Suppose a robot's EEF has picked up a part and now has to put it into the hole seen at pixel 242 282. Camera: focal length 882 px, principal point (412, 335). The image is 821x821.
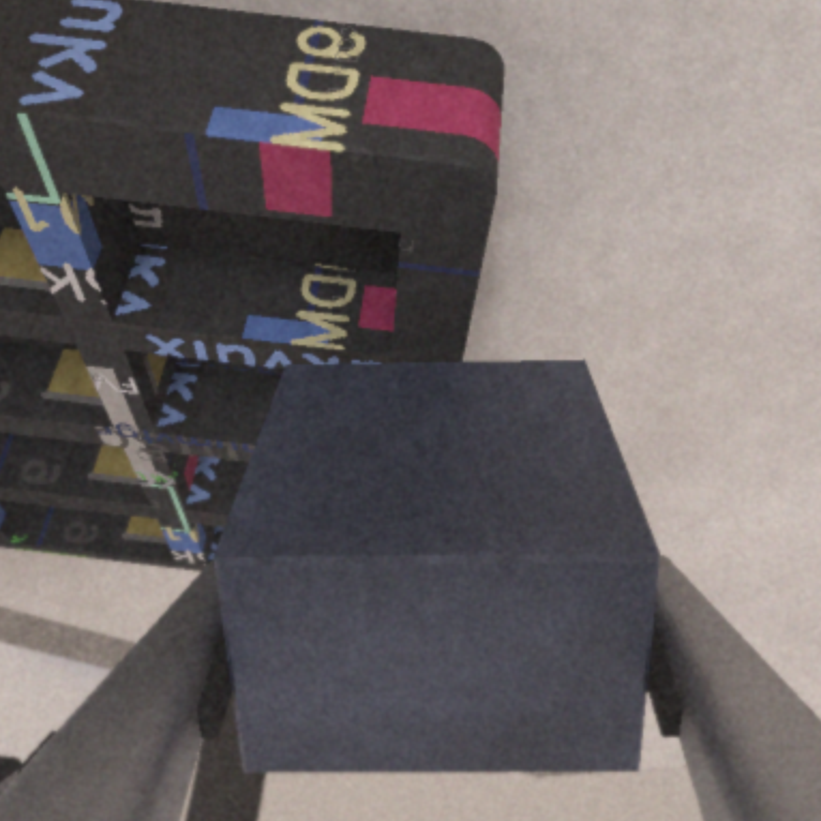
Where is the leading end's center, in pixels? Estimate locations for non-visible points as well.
(436, 446)

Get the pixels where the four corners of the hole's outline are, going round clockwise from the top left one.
(62, 192), (400, 232), (391, 355), (112, 322)

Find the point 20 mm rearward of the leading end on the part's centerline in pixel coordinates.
(436, 518)

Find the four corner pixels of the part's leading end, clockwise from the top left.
(290, 366), (579, 361), (572, 521), (305, 524)

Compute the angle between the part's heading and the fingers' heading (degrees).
0

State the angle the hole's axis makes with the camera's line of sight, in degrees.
55

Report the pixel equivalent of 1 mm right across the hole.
6.7

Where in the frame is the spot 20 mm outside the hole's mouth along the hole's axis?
(212, 395)

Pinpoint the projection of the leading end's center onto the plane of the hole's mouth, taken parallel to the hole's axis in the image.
(443, 367)

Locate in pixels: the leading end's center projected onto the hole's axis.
(221, 363)

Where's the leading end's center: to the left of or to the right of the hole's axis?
right

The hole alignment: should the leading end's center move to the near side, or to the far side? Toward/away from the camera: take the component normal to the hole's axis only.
near side

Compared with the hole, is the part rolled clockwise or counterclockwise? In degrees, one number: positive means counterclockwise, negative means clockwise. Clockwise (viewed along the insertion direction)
7

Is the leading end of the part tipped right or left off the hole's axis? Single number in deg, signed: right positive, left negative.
1

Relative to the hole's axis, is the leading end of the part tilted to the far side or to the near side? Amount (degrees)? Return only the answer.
33° to the far side

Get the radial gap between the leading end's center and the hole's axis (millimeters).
36.8
